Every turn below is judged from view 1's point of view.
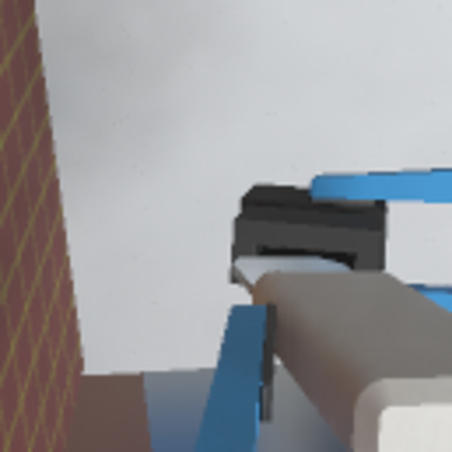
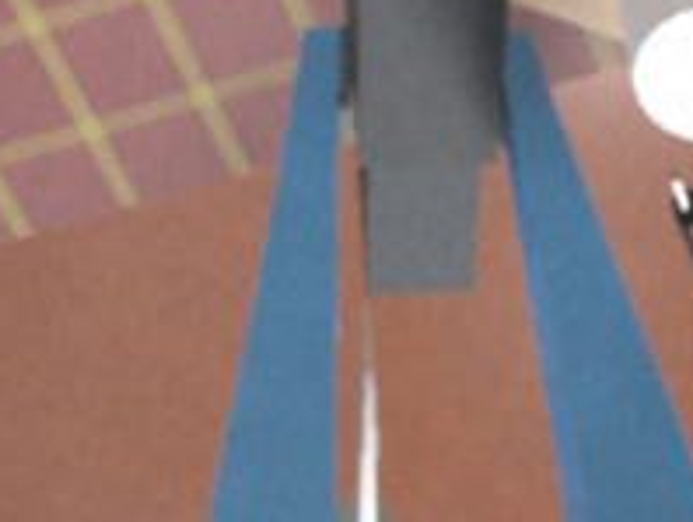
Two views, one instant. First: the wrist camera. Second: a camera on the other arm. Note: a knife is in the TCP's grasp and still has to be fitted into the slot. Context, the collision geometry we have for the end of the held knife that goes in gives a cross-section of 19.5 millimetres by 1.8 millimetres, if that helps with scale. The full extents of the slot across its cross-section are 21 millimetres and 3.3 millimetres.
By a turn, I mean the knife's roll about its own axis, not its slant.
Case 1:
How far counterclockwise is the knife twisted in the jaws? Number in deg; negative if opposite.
0
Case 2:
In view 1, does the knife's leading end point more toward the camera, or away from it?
Away
